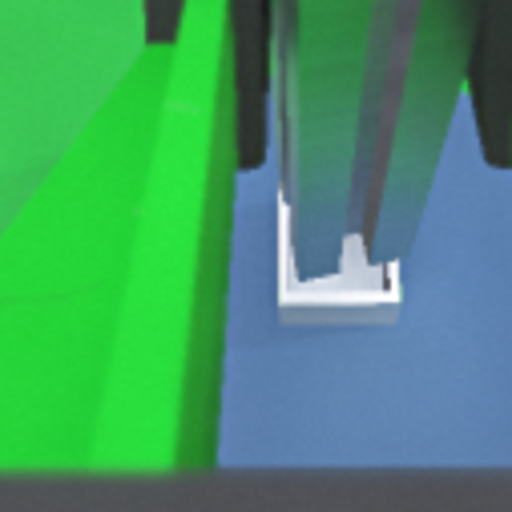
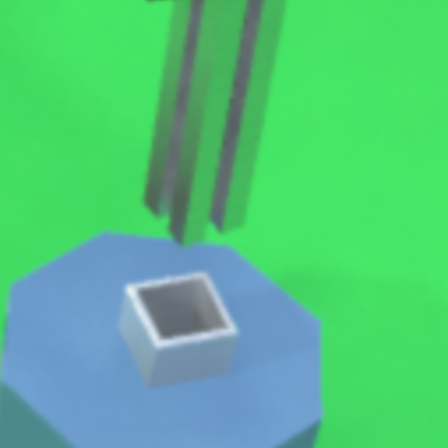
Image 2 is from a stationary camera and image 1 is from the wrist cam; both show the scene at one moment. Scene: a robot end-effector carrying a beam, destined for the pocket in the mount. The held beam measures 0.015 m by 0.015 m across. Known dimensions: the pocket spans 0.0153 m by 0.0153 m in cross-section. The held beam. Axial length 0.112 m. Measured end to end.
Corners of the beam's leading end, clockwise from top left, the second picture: [142, 202], [203, 181], [244, 226], [182, 248]

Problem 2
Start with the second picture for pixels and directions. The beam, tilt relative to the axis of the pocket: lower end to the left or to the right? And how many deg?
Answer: 1 degree right

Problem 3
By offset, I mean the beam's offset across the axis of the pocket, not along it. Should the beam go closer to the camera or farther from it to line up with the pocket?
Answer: Closer
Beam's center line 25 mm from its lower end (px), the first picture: [347, 153]
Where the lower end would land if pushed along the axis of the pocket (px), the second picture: [176, 296]
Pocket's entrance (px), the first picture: [337, 236]
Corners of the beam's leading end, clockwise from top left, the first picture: [276, 164], [381, 142], [409, 257], [298, 282]
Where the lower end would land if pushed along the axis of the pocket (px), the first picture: [338, 260]
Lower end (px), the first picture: [341, 210]
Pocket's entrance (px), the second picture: [182, 308]
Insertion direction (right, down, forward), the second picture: [0.02, 0.71, 0.70]

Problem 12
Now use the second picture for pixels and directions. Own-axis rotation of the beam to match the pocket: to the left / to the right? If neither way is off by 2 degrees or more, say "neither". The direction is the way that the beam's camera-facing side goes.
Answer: Left

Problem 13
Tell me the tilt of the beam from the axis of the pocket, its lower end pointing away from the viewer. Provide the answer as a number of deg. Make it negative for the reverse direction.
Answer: -1

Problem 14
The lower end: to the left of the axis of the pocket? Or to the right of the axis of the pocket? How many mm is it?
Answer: 2 mm left

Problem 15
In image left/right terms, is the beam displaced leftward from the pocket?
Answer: Yes
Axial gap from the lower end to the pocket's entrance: 26 mm
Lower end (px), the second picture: [193, 214]
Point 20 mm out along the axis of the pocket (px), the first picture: [339, 196]
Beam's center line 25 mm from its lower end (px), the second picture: [207, 127]

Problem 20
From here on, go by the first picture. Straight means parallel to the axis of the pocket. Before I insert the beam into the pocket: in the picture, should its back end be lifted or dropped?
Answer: Lifted
